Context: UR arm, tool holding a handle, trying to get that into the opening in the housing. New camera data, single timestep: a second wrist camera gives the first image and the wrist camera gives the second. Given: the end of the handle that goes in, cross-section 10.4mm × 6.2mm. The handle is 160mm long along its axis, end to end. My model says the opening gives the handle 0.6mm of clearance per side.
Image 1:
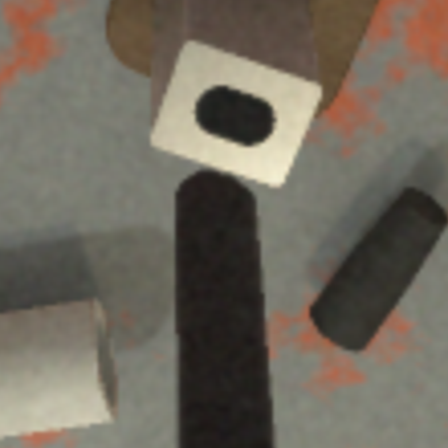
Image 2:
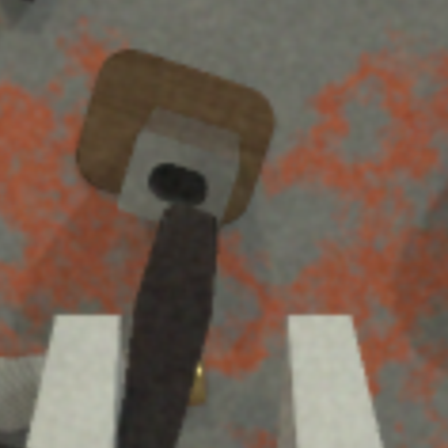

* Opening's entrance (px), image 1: [235, 116]
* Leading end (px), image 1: [215, 184]
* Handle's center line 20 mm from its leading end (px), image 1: [219, 274]
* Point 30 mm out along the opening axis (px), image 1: [242, 235]
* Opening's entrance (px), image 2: [178, 185]
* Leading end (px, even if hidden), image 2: [191, 220]
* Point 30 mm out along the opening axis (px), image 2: [169, 215]
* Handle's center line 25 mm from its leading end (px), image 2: [184, 251]
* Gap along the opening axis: 22 mm
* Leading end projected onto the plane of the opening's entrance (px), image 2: [195, 198]
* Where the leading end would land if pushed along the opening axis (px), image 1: [211, 99]

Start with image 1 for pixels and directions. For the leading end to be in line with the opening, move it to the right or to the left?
Right

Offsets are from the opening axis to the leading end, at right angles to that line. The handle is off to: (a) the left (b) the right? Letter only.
a

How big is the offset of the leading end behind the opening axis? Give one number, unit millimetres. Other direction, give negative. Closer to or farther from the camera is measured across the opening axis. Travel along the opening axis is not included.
-3

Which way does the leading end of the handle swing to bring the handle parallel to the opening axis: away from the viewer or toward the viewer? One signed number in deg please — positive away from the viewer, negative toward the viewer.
0

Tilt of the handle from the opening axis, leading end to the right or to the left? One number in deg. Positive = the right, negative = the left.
0
